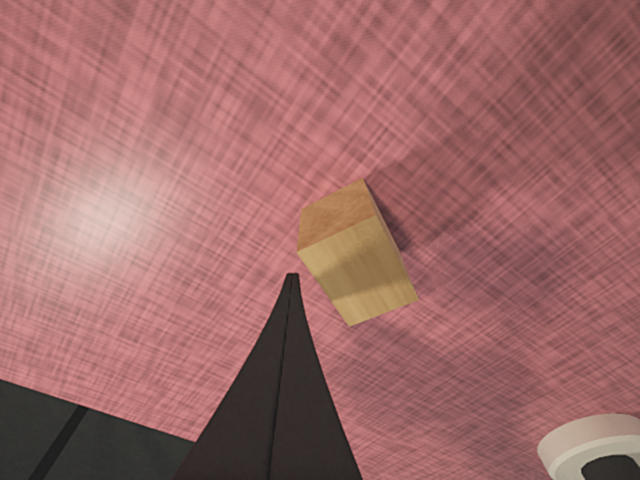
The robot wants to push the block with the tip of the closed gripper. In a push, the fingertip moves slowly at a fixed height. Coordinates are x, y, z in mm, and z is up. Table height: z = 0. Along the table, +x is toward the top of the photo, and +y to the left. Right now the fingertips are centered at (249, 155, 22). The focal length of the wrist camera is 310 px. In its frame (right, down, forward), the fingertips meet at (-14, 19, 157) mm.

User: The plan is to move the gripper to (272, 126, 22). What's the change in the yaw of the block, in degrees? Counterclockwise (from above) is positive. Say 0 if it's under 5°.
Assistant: -35
